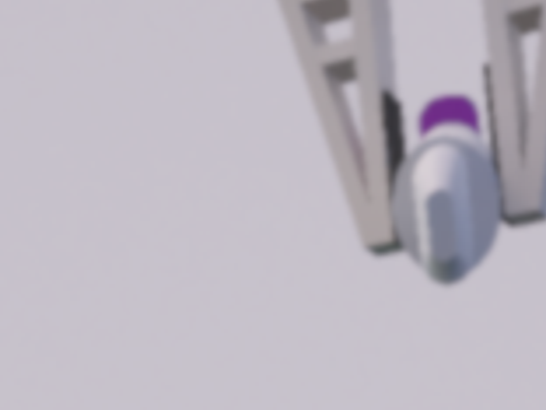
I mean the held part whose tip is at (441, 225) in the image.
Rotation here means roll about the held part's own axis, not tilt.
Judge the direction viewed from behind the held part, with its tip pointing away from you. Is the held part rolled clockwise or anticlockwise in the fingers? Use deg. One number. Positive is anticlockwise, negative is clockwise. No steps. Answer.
7
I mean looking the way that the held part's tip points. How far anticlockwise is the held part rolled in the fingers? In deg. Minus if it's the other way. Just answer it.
7
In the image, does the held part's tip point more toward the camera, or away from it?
Toward
